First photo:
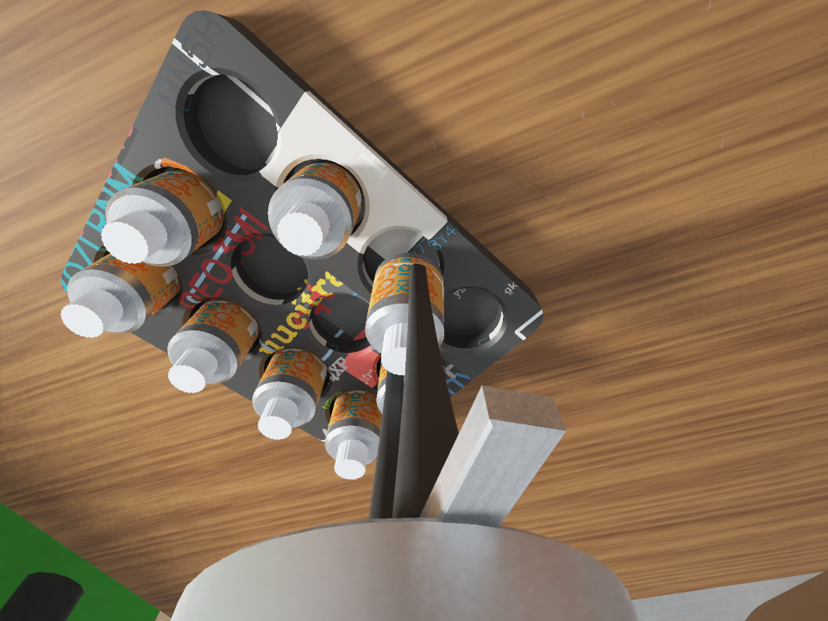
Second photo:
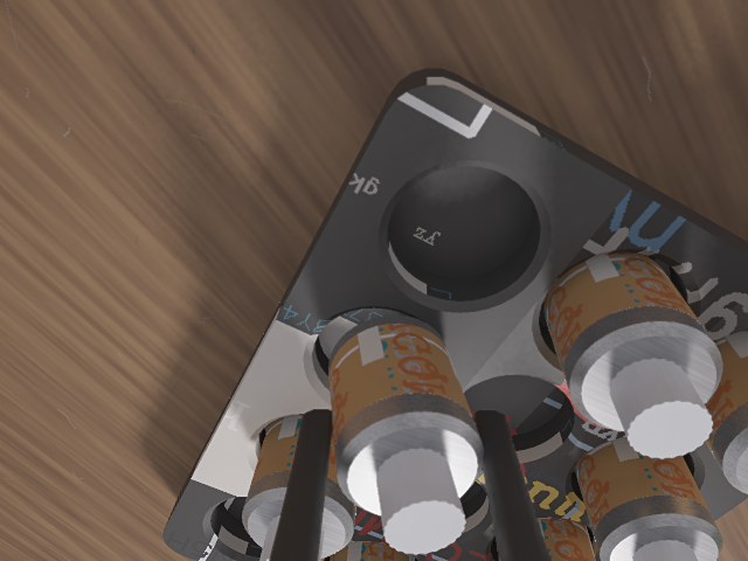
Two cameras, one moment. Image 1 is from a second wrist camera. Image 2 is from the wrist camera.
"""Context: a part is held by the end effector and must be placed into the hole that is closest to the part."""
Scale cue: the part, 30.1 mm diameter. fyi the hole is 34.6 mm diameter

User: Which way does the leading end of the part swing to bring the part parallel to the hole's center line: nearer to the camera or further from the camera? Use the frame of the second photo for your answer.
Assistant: nearer
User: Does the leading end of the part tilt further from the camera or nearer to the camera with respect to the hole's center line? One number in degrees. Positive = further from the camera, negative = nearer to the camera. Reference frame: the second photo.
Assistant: 2
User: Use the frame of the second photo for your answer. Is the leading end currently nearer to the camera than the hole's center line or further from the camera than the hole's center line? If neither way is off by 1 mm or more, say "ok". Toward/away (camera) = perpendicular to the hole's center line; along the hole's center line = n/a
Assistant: nearer
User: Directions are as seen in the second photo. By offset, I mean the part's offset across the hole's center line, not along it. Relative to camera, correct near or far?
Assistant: Far
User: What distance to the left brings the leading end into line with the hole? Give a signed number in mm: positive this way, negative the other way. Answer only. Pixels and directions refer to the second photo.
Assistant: 2.7
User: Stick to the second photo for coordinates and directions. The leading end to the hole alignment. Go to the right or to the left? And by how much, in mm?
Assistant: left, 2.7 mm
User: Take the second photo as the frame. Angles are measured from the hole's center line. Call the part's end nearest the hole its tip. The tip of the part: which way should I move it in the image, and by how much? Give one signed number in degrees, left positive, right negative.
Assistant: -11°
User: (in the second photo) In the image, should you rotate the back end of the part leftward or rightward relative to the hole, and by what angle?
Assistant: Leftward, 11°
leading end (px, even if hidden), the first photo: [409, 278]
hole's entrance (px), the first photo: [400, 267]
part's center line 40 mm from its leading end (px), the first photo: [403, 344]
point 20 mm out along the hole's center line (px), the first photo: [398, 288]
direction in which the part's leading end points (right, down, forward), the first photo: [0.04, -0.66, 0.75]
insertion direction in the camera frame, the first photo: [0.01, -0.51, 0.86]
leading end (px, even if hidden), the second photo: [387, 359]
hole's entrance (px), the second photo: [376, 367]
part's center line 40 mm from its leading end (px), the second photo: [416, 490]
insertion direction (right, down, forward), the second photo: [0.07, -0.53, 0.85]
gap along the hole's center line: 2.6 mm
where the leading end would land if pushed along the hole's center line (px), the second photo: [388, 353]
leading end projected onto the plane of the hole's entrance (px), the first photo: [409, 276]
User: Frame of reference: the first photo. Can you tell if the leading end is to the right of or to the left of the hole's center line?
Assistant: right
